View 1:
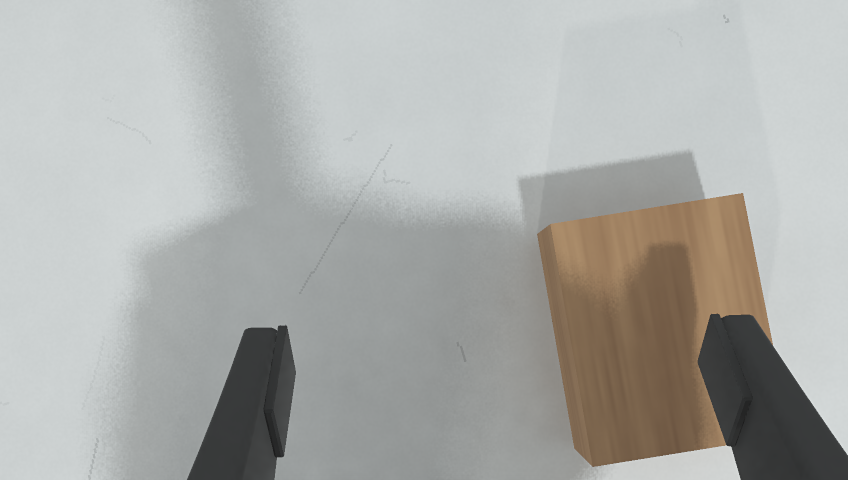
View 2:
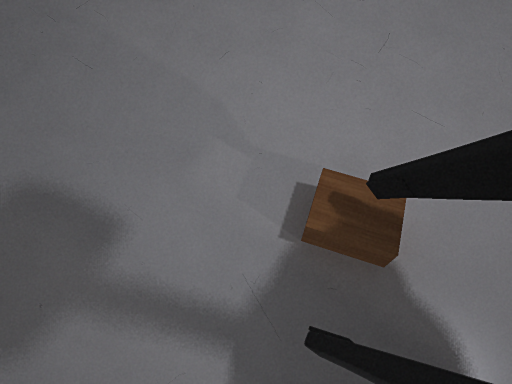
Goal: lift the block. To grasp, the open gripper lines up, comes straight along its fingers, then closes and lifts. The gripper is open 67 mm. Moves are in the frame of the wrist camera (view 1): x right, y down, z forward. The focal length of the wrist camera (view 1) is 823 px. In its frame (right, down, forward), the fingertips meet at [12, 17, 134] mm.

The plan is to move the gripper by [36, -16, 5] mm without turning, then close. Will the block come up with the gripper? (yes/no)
no
